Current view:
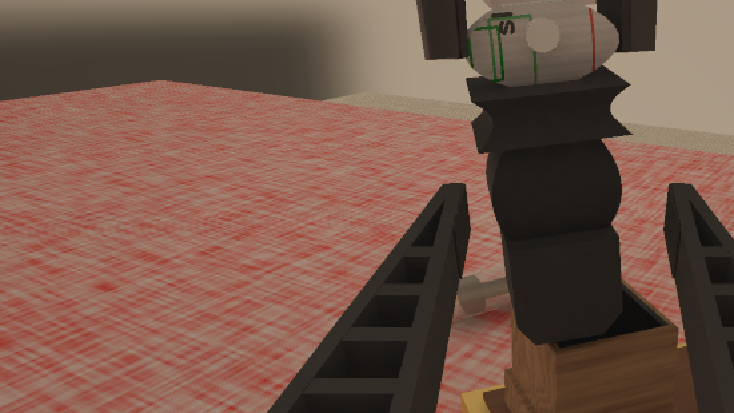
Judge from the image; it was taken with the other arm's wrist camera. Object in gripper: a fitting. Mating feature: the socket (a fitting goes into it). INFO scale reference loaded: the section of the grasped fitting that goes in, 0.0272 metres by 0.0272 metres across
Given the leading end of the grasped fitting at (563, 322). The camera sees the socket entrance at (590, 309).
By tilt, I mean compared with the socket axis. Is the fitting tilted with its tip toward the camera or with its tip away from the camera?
It's tilted 3° with its tip away from the camera.
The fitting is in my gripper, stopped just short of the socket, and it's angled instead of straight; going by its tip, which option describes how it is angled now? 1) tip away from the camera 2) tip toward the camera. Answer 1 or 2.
1
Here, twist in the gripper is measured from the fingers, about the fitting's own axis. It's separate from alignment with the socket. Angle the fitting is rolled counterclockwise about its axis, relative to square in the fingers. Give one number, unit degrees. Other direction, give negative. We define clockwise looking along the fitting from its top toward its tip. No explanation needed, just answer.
-5
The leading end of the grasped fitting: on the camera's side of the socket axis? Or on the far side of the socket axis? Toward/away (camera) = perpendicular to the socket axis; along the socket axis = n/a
camera's side
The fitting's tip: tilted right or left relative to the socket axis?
right
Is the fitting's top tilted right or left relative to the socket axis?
left
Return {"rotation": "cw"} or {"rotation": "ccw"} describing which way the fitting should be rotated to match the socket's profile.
{"rotation": "ccw"}
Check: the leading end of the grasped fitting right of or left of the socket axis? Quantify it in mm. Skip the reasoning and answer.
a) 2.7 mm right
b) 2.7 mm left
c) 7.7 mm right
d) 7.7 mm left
d
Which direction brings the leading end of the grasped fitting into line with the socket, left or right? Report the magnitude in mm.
right, 7.7 mm
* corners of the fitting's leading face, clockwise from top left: (526, 310), (588, 300), (603, 334), (535, 345)
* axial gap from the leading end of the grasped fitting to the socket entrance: 1.2 mm
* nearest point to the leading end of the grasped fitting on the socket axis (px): (591, 305)
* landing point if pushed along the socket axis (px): (563, 326)
